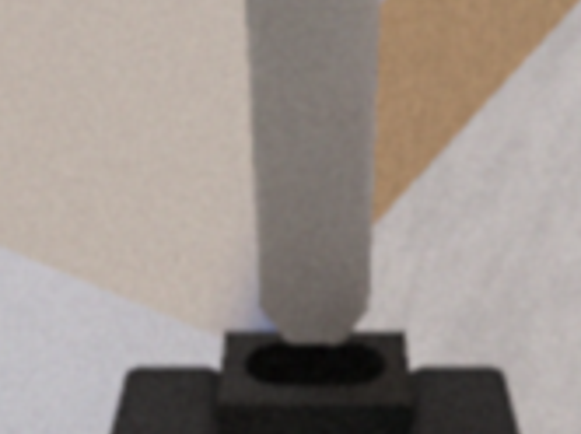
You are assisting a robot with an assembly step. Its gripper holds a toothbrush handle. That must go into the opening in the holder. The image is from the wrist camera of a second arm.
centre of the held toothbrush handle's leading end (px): [314, 334]
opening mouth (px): [314, 363]
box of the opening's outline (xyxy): [244, 341, 385, 386]
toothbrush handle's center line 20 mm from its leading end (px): [313, 168]
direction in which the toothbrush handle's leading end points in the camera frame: [0.01, 0.73, 0.69]
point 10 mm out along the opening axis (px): [314, 274]
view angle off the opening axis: 53.6°
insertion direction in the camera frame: [0.00, 0.83, 0.56]

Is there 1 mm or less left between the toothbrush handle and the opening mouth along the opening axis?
yes
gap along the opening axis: 0.04 cm
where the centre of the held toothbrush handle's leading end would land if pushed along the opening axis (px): [314, 337]
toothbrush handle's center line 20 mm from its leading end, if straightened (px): [314, 148]

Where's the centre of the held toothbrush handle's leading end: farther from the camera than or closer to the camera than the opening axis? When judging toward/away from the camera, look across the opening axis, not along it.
farther

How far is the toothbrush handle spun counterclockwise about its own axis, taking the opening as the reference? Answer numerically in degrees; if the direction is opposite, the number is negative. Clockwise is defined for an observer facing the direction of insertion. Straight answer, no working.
-2.7

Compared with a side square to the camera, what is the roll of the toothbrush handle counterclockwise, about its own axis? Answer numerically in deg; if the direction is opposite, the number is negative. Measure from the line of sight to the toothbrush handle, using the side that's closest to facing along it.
-2.9

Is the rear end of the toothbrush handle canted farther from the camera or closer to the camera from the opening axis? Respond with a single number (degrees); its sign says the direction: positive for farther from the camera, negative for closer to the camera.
-9.3

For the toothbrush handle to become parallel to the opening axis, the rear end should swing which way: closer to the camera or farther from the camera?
farther
